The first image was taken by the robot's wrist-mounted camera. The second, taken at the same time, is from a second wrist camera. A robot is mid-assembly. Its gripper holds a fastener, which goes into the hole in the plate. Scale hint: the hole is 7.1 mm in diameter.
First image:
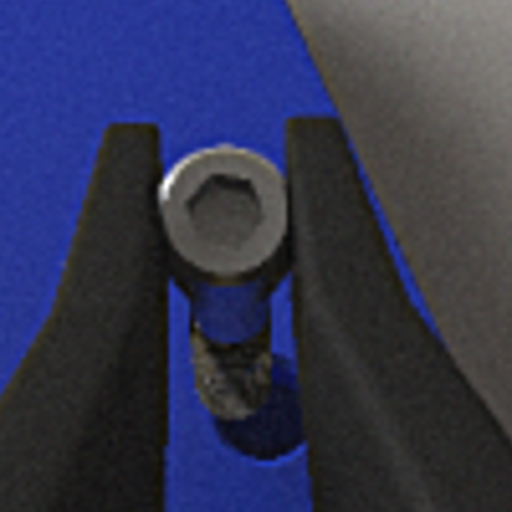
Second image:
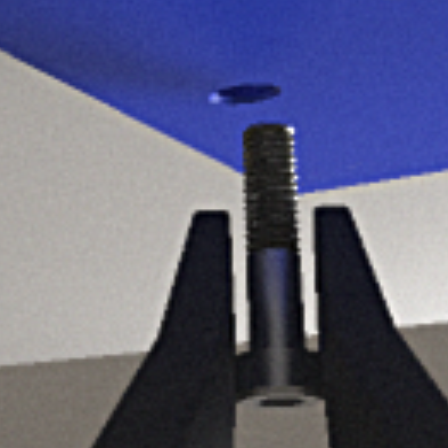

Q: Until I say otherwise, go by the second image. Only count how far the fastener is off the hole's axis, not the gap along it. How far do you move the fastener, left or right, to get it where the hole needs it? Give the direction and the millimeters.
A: 2.1 mm left

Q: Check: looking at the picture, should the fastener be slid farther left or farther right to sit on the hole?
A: Farther left

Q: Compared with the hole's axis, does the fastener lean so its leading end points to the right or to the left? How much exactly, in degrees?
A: 4 deg right

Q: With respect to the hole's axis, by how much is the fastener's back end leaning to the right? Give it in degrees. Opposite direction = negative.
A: -4

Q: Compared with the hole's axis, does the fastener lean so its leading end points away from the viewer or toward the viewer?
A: Away

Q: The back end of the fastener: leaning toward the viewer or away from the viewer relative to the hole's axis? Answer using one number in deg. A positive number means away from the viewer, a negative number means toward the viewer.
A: -8
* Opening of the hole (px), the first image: x=265, y=407
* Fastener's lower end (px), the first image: x=233, y=378
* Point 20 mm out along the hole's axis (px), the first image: x=242, y=254
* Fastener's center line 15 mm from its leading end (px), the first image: x=229, y=289
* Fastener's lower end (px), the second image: x=267, y=130
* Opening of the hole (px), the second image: x=245, y=94
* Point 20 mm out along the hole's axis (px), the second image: x=264, y=288
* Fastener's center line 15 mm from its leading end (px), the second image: x=274, y=274
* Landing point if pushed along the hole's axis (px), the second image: x=263, y=92
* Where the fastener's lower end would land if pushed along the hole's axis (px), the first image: x=237, y=408
